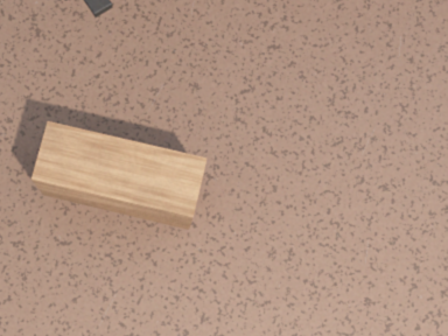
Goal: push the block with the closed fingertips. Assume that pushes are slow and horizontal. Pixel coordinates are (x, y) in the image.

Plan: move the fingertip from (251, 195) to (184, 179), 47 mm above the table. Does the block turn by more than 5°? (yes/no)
no
